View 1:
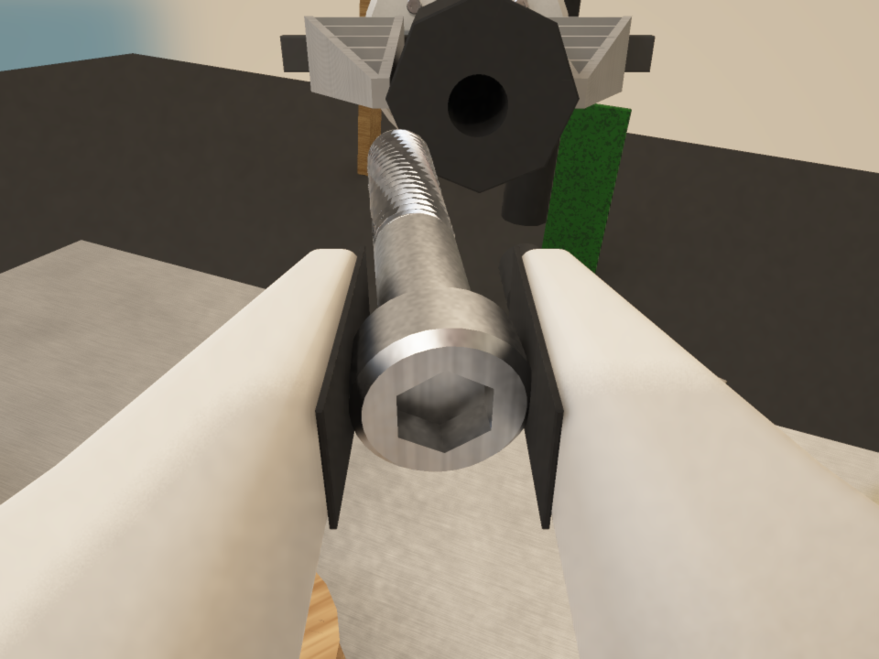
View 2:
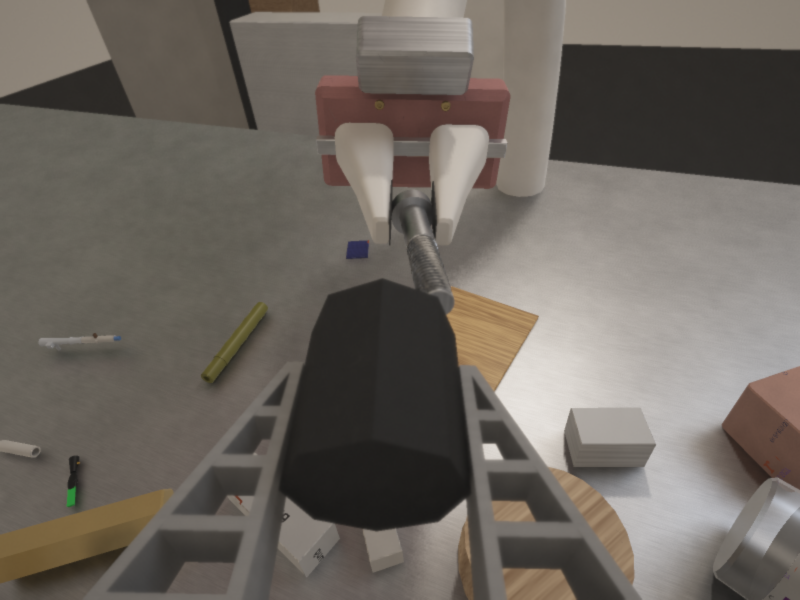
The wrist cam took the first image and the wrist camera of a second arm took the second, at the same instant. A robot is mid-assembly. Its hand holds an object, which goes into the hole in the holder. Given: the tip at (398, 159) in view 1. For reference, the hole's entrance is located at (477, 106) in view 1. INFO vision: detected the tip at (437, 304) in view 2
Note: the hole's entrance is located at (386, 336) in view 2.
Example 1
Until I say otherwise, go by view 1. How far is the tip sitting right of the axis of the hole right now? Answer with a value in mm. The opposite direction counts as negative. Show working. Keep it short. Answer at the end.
Tip at (398, 159), hole at (477, 106)
Gap along the axis ≈ 19.8 mm
Pushed straight in, it lands at (403, 134)
Its miss has a component of 74.1 px left
Scale that way ≈ 4.73 px/mm
Offset = 74.1 / 4.73 = 15.7 mm
So: -15.7

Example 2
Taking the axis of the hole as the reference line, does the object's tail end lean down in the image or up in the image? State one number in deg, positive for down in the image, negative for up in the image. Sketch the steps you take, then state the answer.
Tip at (398, 159)
50 mm back along its center line: (424, 301)
If it were straight, that would be at (375, 270)
The difference has a component of 32.3 px down in the image
At about 7.43 px/mm, that's 32.3 / 7.43 = 4.3 mm
Its tail end leans asin(4.3 / 50) = 5° that way, so its tip points up in the image
So: 5

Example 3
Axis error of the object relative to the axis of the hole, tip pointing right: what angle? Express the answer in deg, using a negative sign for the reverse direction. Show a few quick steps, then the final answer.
Tip at (398, 159)
50 mm back along its center line: (424, 301)
If it were straight, that would be at (375, 270)
The difference has a component of 47.8 px right
At about 8.24 px/mm, that's 47.8 / 8.24 = 5.8 mm
Its tail end leans asin(5.8 / 50) = 7° that way, so its tip points left
So: -7

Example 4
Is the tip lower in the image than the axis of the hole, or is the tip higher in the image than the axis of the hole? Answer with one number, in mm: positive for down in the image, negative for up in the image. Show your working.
Tip at (398, 159), hole at (477, 106)
Gap along the axis ≈ 19.8 mm
Pushed straight in, it lands at (403, 134)
Its miss has a component of 28.2 px down in the image
Scale that way ≈ 4.86 px/mm
Offset = 28.2 / 4.86 = 5.8 mm
So: 5.8
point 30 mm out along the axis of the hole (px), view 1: (487, 141)
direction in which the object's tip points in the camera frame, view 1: [-0.12, -0.57, 0.82]
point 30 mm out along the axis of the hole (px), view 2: (389, 270)
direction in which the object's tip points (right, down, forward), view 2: [0.10, 0.60, -0.79]
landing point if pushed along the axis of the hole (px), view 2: (440, 350)

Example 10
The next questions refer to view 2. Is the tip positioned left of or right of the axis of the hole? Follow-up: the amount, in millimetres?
right, 15.4 mm

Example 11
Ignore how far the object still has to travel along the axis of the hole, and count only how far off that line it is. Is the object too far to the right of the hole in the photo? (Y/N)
Y

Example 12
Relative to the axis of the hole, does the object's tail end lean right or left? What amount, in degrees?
left, 7°

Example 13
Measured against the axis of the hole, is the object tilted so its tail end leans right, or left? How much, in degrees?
left, 7°
